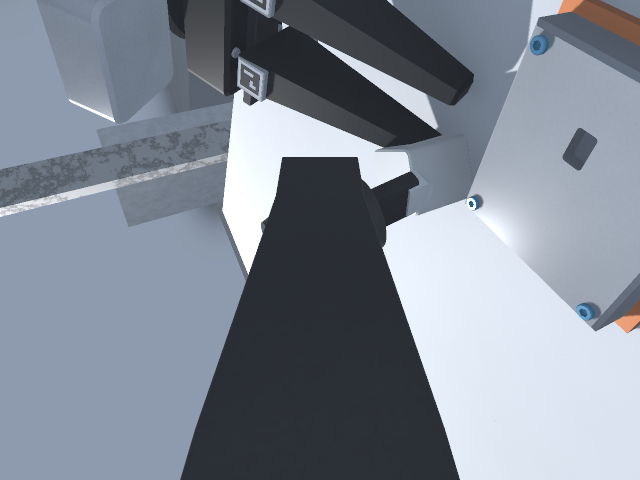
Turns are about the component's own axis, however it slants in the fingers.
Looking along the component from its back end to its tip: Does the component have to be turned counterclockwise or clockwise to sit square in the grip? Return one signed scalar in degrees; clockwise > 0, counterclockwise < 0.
-11
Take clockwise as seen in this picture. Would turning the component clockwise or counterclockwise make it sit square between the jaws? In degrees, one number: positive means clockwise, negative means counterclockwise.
-11
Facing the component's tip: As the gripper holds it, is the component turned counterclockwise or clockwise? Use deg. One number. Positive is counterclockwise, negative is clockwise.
11
